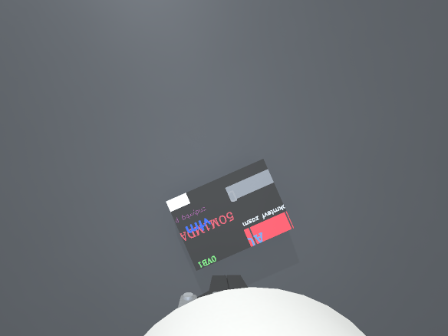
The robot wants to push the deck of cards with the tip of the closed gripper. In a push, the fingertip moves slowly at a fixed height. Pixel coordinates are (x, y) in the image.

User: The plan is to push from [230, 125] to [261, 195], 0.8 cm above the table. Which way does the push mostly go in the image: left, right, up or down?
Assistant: down

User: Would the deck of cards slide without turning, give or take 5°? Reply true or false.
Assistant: false
